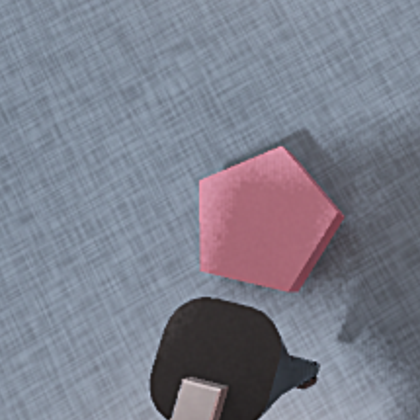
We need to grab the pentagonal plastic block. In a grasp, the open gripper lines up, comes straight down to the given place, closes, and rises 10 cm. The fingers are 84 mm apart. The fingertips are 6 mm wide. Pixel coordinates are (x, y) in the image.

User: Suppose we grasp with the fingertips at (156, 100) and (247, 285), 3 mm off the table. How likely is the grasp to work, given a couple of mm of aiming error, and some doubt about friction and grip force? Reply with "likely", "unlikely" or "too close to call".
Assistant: unlikely
